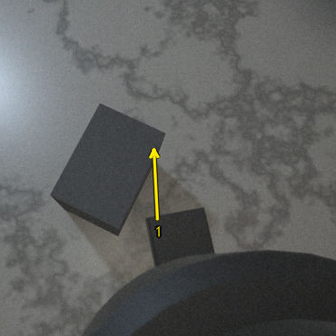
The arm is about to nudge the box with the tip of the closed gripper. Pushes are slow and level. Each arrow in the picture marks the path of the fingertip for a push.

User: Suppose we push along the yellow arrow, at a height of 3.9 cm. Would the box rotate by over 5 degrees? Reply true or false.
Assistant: true

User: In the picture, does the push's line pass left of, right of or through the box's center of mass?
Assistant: Right of it

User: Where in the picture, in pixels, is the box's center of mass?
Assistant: [109, 175]

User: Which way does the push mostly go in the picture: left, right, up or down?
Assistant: up

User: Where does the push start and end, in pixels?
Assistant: From [157, 219] to [153, 149]
